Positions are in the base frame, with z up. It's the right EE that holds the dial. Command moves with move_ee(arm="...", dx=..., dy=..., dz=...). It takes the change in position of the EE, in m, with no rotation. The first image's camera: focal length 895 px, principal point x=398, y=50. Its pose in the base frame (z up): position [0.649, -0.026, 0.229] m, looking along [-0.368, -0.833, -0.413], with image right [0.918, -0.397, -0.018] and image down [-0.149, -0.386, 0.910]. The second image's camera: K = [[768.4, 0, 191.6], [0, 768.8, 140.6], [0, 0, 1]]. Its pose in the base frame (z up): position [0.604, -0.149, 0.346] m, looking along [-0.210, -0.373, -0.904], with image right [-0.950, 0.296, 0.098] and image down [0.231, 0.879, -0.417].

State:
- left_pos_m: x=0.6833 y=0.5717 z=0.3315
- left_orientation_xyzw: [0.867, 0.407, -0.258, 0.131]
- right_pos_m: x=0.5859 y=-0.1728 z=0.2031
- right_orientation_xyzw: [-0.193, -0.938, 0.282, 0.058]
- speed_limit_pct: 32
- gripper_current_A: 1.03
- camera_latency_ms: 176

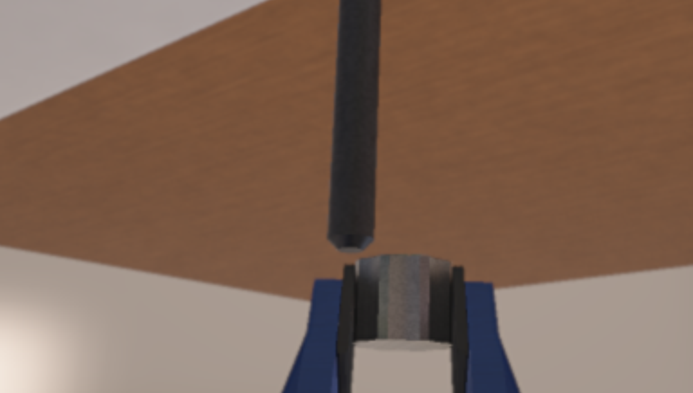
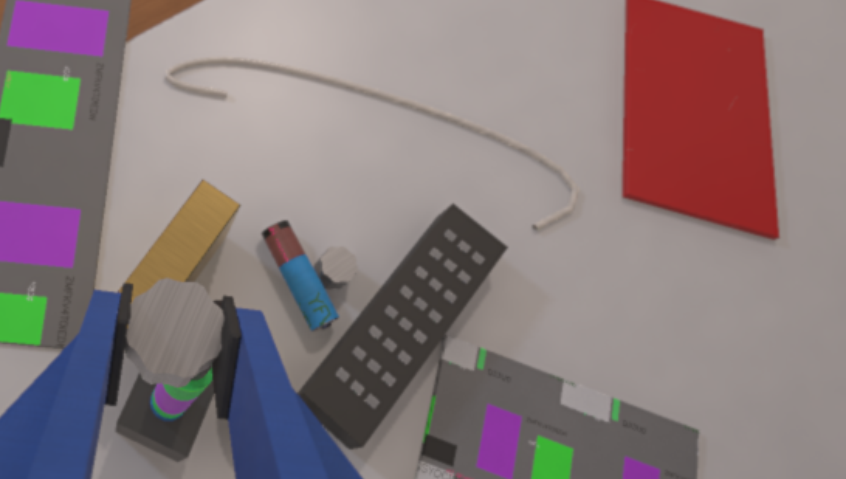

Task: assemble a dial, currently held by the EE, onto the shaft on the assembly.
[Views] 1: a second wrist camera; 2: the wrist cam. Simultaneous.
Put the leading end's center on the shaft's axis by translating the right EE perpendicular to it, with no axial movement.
move_ee(arm="right", dx=-0.0114, dy=-0.0016, dz=0.0000)

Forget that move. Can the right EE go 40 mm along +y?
move_ee(arm="right", dx=0.0000, dy=0.0400, dz=0.0000)
